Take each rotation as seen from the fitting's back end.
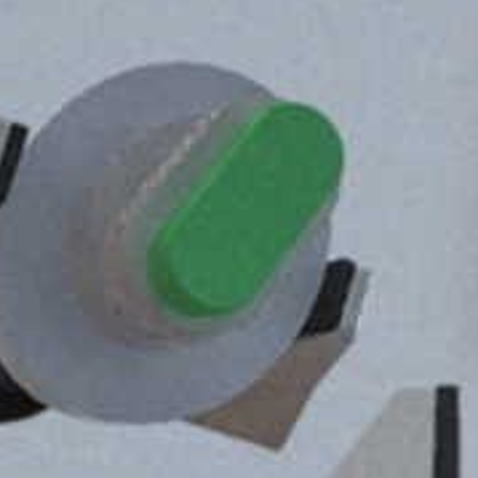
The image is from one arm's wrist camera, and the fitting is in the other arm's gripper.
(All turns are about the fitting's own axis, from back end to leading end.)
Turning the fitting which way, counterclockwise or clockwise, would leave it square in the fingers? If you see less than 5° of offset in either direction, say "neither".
Clockwise
